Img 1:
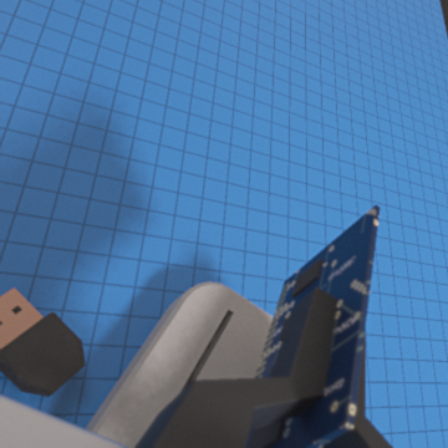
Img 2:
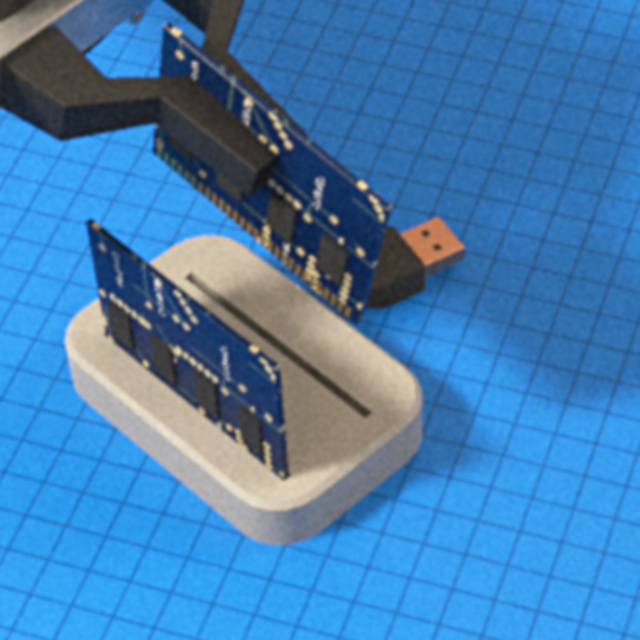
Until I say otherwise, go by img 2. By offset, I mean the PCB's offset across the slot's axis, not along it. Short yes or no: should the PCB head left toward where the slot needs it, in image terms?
No
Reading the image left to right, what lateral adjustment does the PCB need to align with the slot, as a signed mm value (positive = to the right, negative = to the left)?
+2.3 mm
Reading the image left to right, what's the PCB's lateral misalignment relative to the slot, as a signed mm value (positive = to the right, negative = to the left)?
-2.3 mm
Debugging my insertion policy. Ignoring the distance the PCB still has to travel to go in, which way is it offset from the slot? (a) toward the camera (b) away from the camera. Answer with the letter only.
a
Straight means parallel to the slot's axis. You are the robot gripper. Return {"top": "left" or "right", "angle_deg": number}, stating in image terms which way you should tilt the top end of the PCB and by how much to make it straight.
{"top": "left", "angle_deg": 8}
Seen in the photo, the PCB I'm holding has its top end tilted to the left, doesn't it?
No
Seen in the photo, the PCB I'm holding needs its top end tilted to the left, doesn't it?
Yes
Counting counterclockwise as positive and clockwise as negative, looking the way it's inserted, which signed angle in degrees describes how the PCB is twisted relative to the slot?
4°
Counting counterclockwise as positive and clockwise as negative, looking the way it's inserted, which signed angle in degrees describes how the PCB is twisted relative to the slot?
4°
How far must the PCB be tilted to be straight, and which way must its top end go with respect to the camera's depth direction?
11 degrees, top end away from the camera
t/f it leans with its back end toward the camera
true
